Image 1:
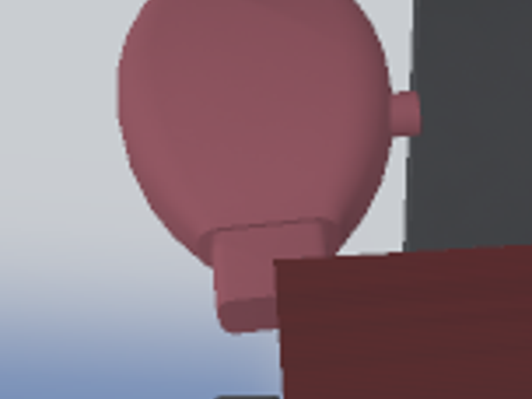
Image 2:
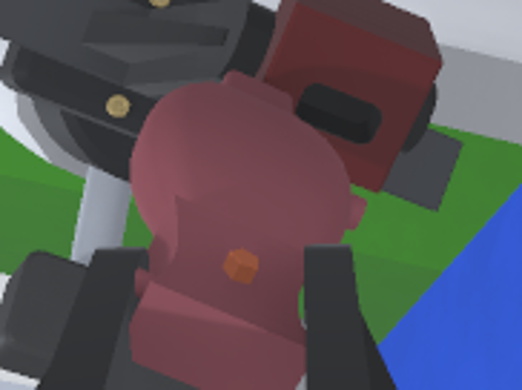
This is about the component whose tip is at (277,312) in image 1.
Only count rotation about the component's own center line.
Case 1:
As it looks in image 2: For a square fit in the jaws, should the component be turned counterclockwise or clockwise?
counterclockwise
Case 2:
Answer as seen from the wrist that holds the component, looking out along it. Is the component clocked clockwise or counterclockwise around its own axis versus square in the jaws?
clockwise
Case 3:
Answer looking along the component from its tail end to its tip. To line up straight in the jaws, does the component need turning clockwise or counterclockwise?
counterclockwise
